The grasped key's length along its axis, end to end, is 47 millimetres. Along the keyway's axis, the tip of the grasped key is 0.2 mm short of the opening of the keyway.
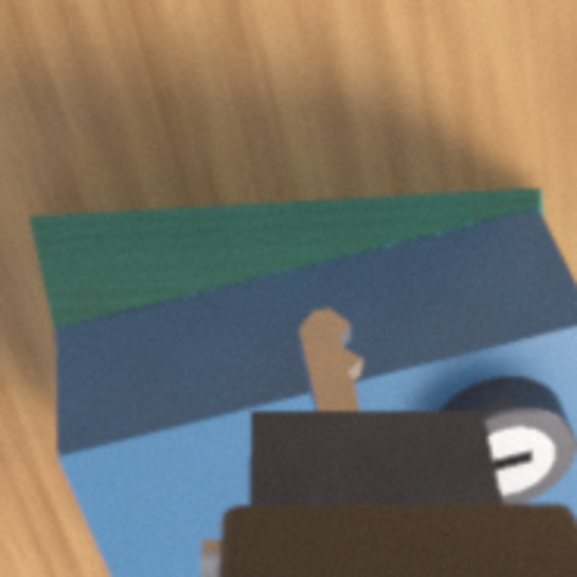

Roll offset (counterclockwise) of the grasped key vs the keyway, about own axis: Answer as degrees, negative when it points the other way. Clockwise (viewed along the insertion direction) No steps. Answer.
-12
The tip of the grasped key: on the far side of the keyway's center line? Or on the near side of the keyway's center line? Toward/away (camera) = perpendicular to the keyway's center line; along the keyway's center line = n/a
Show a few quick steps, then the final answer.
Tip at [322, 317], keyway at [509, 461]
Gap along the axis ≈ 0.2 mm
Pushed straight in, it lands at [321, 316]
Its miss has a component of 193.5 px to the near side
Scale that way ≈ 5.52 px/mm
Offset = 193.5 / 5.52 = 35.1 mm
Final answer: Near side
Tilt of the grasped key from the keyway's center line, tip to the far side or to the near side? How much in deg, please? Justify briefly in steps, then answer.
If it were straight, the grasped key would be seen about 41° from end-on
It's seen about 42° from end-on
Its back end leans 42 - 41 = 1° to the far side, so its tip points to the near side
Final answer: 1° to the near side
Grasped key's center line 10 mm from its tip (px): [336, 373]
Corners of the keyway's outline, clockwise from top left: [484, 461], [532, 448], [534, 462], [486, 474]
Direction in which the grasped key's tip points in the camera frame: [-0.15, -0.60, 0.78]
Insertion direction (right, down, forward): [-0.15, -0.59, 0.79]
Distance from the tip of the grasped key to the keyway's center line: 39.1 mm
